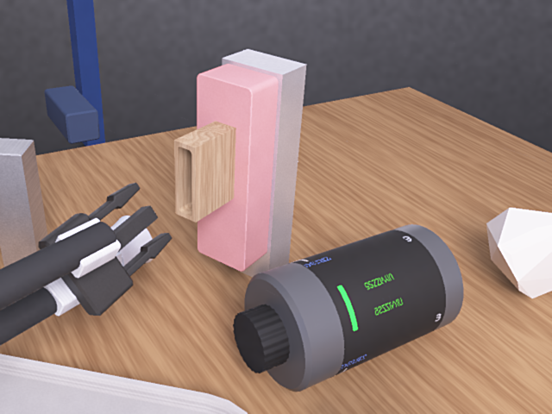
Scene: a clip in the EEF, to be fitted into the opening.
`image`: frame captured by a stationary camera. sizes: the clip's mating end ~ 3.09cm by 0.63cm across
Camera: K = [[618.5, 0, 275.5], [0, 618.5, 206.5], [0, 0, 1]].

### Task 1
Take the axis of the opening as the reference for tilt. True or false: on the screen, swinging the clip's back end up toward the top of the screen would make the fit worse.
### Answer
False

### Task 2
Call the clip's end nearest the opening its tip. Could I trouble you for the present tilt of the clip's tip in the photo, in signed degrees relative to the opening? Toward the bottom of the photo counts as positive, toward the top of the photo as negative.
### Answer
-9°
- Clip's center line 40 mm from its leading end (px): [76, 273]

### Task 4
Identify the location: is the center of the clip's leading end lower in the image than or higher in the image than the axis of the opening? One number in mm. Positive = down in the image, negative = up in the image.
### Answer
3.7
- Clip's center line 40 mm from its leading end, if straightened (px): [72, 255]
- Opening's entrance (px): [185, 182]

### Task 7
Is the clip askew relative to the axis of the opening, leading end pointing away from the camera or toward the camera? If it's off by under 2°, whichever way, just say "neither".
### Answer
Toward

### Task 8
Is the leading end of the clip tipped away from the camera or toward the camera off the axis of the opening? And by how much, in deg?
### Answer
Toward, 8°

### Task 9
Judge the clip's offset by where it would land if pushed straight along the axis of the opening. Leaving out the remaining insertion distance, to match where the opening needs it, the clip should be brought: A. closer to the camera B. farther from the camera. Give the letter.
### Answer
A

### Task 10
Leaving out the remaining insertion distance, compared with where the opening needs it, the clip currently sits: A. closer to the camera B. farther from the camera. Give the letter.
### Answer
B

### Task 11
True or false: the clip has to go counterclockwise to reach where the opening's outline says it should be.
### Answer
False.

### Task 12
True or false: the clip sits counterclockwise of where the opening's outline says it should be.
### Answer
True.
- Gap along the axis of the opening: 22.6 mm
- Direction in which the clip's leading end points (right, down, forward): [0.56, -0.57, 0.61]
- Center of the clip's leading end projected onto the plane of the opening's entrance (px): [187, 191]
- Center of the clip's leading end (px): [150, 211]

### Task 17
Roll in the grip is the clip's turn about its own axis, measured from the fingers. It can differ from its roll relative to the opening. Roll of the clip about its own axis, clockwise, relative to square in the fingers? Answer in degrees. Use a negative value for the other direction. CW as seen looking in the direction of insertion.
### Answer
31
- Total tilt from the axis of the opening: 12°
